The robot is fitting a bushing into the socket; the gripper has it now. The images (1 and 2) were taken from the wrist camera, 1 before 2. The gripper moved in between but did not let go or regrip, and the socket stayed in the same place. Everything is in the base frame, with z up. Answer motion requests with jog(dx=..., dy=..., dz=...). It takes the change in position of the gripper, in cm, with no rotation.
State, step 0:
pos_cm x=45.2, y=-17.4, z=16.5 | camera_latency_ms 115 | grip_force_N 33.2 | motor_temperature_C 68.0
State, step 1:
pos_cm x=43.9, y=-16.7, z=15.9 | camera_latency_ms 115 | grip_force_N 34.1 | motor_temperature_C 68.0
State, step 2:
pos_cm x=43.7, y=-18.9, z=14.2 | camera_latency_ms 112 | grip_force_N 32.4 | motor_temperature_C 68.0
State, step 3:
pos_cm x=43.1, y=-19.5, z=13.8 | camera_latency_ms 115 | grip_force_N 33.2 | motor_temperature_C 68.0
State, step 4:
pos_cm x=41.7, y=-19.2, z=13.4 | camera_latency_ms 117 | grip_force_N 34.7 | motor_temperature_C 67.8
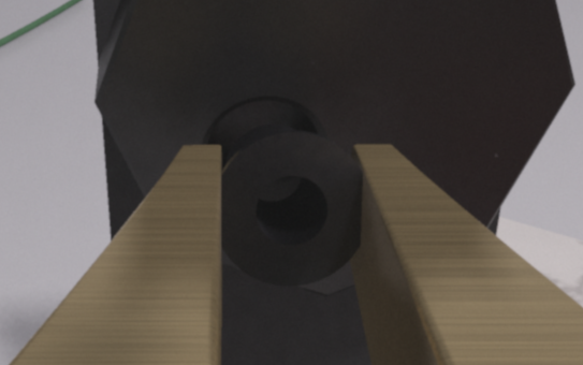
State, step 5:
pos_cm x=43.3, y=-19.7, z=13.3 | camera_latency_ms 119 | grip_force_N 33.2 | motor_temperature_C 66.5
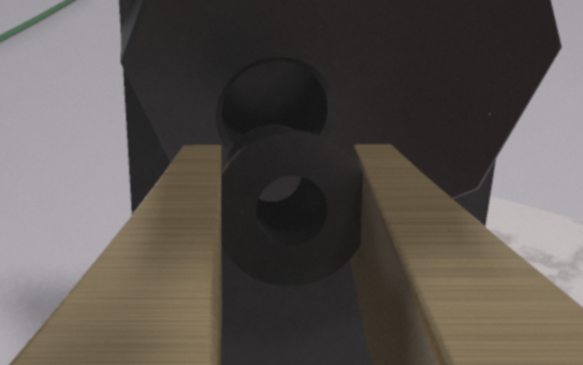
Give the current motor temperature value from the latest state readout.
66.5 C
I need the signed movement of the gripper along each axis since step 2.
x=-0.4, y=-0.8, z=-0.9
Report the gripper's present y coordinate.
-19.7
